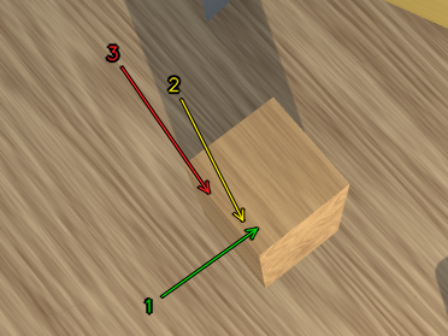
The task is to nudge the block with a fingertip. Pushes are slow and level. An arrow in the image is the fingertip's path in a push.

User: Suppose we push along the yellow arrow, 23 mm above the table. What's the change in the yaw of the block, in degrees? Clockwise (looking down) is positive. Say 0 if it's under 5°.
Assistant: -63
